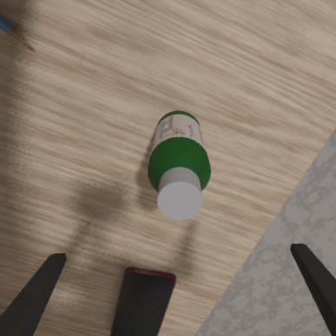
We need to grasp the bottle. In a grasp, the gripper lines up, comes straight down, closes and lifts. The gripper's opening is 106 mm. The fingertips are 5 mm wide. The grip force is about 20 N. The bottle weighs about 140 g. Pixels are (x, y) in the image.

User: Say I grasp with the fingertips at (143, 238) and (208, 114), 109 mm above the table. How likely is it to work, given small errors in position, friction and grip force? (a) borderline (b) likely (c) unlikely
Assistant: a
